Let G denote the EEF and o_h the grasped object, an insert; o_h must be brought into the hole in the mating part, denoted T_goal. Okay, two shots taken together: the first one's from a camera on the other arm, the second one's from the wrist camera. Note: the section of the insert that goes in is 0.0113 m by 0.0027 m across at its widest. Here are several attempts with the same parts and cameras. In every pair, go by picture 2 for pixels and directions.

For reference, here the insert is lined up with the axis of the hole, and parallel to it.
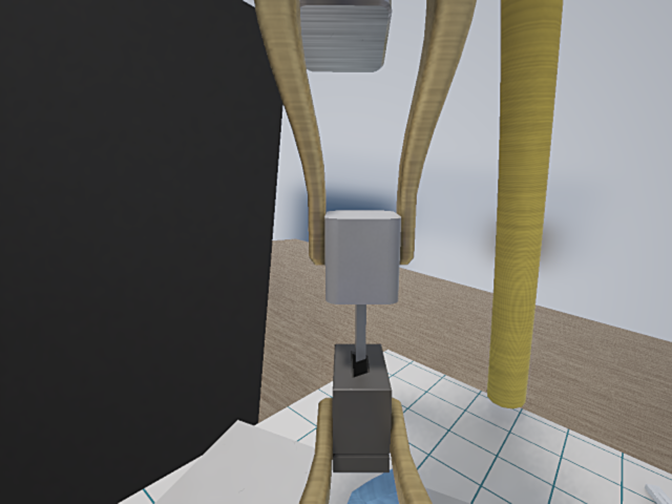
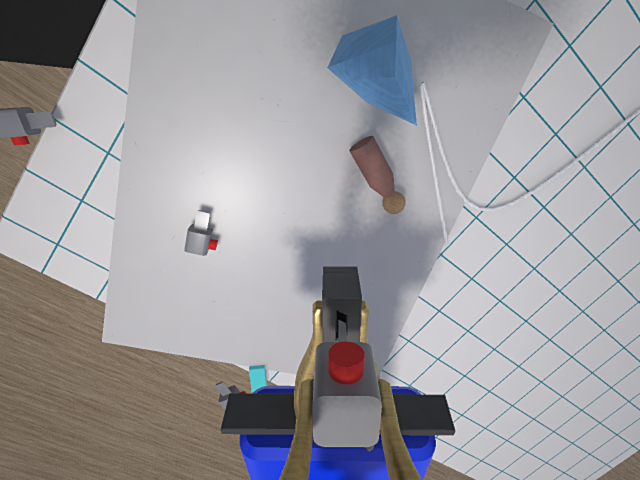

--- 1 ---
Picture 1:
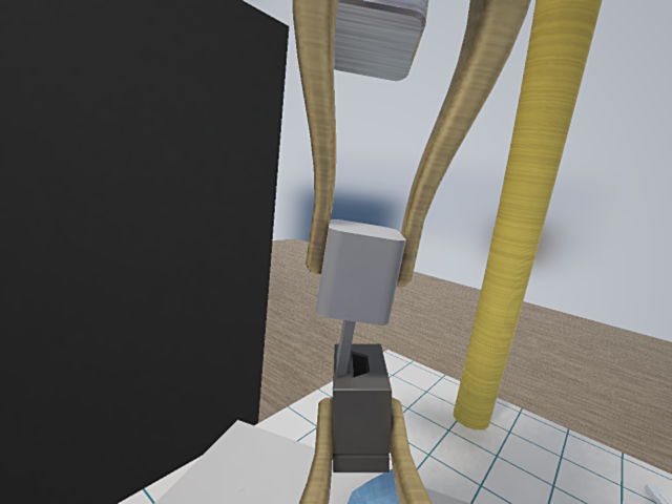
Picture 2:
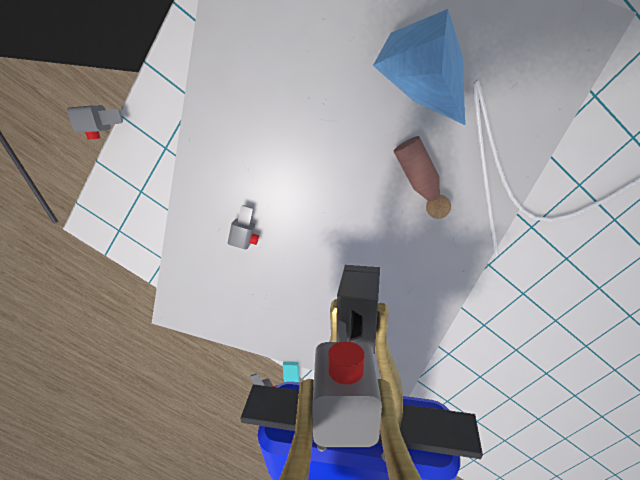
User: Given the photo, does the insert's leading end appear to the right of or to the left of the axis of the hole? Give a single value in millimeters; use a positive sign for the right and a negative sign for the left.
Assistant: -5
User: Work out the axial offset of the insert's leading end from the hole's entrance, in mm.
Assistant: 1 mm

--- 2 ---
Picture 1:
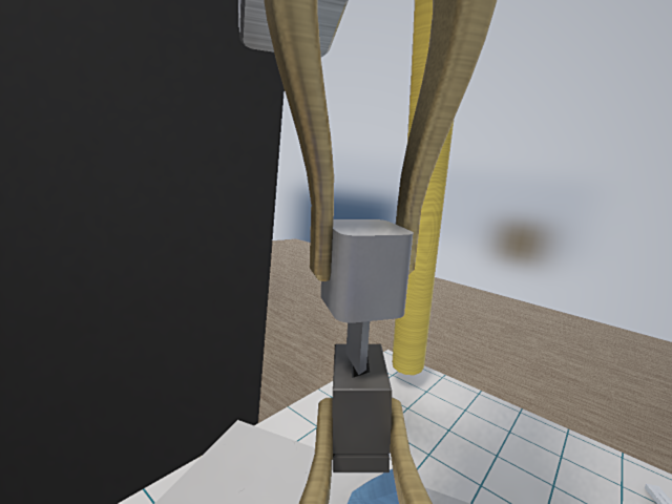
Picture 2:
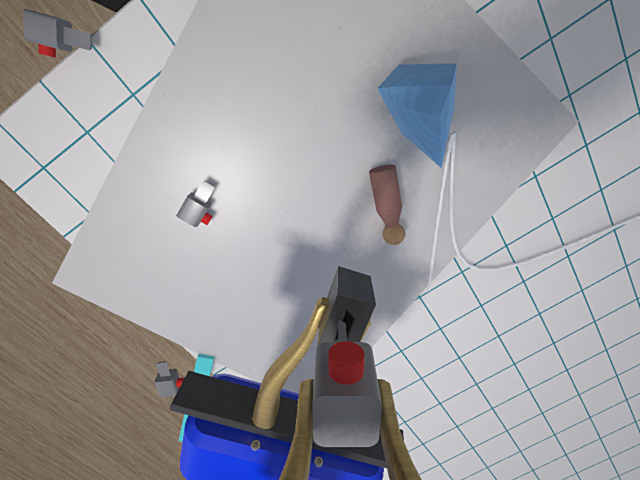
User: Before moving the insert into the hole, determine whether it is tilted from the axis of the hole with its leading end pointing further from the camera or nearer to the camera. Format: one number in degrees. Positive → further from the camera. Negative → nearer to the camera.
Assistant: -4
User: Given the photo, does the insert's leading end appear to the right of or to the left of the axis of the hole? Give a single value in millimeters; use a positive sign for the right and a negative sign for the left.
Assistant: -2
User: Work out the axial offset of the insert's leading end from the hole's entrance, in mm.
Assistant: 1 mm
